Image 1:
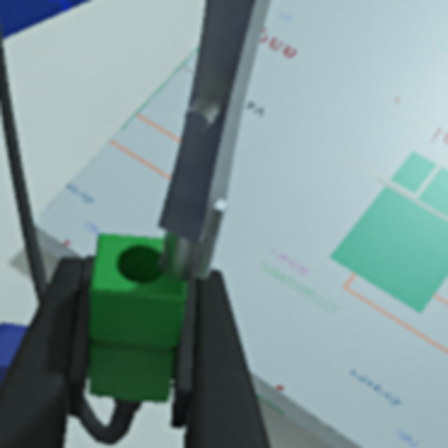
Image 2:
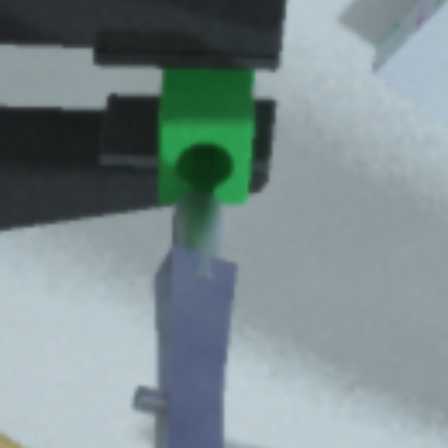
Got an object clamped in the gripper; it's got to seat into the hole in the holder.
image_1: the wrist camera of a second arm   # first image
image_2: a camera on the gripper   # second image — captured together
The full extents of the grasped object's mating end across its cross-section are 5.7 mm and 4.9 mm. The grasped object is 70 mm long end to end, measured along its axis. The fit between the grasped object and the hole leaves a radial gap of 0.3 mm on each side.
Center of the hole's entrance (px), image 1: (140, 263)
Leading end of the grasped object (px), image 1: (180, 265)
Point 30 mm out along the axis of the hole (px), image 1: (160, 47)
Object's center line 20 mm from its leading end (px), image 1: (210, 132)
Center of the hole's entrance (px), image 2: (203, 166)
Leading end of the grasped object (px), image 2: (197, 207)
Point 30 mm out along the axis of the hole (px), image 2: (194, 402)
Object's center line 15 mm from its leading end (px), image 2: (193, 323)
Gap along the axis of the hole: 1 mm
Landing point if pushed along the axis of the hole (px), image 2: (198, 201)
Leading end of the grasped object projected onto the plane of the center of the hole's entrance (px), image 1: (180, 269)

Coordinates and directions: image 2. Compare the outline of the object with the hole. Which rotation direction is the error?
Clockwise

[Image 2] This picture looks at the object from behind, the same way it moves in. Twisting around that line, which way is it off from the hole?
Clockwise.

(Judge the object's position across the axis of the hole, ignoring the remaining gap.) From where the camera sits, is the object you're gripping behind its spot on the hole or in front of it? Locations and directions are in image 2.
Behind

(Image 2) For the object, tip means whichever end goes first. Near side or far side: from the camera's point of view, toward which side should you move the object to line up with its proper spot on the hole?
Near side

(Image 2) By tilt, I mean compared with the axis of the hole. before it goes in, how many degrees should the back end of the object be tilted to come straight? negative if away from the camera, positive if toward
+3°

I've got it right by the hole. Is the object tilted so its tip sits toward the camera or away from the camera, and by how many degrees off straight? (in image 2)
Tip toward the camera, 3°
